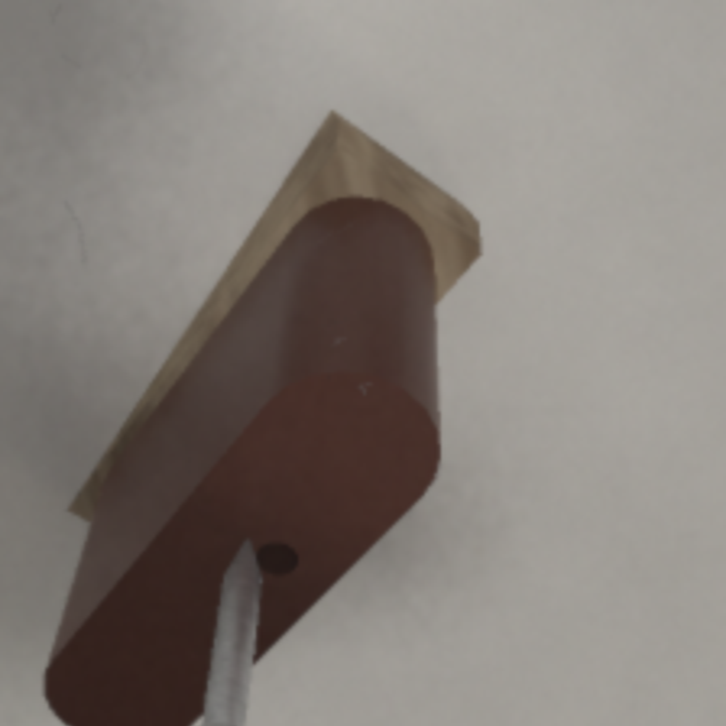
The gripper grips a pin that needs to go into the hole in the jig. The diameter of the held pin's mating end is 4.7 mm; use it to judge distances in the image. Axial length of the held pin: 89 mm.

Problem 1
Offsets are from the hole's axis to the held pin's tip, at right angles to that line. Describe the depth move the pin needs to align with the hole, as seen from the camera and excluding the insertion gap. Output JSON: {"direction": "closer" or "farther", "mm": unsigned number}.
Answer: {"direction": "farther", "mm": 2}
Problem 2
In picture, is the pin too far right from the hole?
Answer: No
